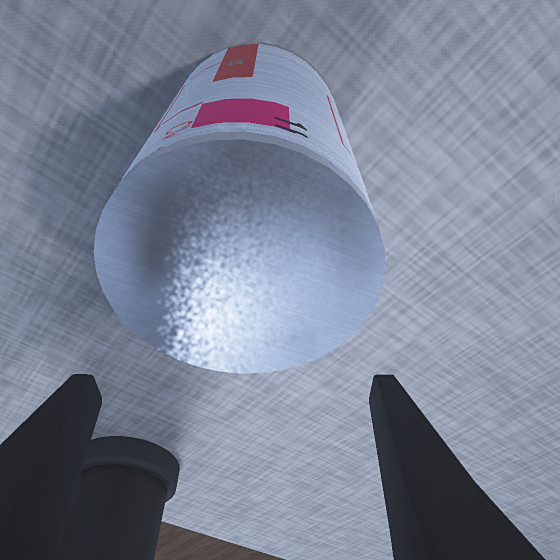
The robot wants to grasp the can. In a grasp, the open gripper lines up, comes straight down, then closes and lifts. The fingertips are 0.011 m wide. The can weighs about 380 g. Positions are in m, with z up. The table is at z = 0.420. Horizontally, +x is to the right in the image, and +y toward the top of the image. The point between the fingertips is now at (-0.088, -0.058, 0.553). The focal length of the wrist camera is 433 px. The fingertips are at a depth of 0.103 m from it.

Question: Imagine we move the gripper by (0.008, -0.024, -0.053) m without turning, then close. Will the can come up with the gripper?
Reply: No.

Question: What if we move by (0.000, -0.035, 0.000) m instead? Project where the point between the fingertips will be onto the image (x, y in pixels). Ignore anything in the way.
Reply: (242, 465)

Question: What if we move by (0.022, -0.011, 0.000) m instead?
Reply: (322, 413)

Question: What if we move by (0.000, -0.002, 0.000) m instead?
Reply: (235, 395)

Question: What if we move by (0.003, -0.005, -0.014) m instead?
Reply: (251, 357)
